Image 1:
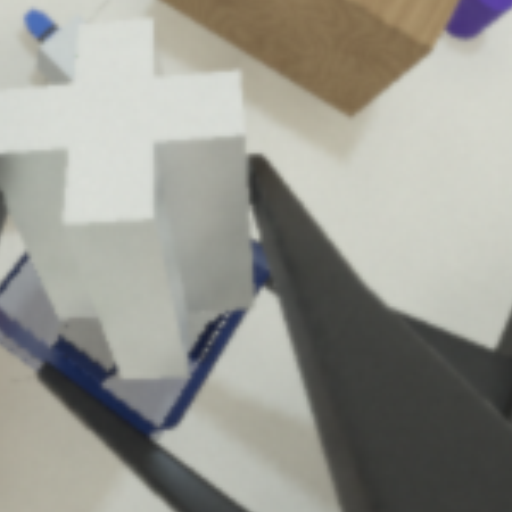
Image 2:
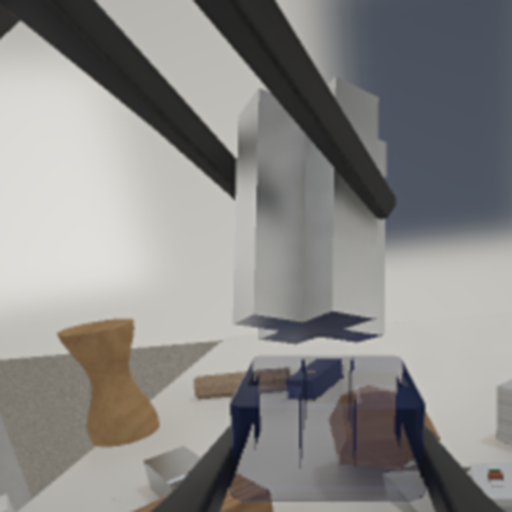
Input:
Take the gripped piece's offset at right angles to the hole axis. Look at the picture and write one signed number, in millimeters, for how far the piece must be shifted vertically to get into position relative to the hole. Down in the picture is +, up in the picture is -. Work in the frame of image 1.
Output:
-5 mm
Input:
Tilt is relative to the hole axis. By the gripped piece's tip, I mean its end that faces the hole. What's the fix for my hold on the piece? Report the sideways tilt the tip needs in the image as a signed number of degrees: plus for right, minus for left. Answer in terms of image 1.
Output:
-20°
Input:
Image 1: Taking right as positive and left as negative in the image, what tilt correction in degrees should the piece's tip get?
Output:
-20°
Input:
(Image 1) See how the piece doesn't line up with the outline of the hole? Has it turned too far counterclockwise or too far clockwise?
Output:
counterclockwise
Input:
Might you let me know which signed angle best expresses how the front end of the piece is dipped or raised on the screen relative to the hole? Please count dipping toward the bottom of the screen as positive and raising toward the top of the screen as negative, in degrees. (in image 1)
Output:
+14°
